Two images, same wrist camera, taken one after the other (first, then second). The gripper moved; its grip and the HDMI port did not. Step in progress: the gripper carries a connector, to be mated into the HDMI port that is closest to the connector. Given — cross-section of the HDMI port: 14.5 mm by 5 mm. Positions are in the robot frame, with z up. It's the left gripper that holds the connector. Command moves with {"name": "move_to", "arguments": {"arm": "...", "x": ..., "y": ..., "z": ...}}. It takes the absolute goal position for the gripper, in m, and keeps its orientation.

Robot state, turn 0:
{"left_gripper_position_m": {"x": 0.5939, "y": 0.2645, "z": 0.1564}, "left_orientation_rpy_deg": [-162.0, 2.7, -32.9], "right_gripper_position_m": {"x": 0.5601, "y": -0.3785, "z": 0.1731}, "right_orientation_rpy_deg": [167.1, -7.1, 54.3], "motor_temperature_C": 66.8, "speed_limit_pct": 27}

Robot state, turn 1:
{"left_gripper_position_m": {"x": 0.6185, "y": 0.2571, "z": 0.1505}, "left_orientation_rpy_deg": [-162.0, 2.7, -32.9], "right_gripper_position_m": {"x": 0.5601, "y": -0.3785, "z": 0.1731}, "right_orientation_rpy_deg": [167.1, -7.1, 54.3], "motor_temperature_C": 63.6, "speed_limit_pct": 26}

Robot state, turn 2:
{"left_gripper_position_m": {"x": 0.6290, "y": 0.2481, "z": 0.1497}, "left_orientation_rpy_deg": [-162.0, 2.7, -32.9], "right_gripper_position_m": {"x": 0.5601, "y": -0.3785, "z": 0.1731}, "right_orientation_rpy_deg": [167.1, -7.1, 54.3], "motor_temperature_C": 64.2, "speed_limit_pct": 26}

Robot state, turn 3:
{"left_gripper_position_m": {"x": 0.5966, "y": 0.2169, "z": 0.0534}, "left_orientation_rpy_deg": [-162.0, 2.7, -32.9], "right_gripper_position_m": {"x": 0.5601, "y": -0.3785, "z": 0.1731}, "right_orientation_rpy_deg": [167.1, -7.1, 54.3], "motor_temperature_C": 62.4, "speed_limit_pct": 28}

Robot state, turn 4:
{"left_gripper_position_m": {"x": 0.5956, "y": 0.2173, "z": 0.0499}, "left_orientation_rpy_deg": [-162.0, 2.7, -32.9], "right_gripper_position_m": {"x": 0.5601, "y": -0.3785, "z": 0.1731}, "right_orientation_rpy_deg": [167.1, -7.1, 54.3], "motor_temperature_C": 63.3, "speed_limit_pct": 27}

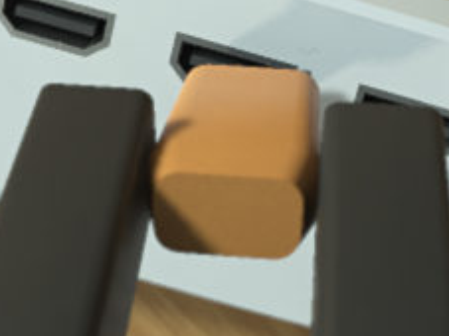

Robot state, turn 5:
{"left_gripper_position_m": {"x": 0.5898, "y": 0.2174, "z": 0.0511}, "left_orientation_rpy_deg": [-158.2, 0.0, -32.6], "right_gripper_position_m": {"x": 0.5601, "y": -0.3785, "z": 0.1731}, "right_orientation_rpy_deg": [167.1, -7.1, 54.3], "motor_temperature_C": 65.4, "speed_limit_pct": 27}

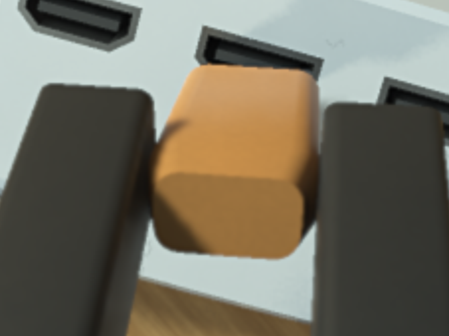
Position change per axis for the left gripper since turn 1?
{"x": -0.0287, "y": -0.0397, "z": -0.0994}
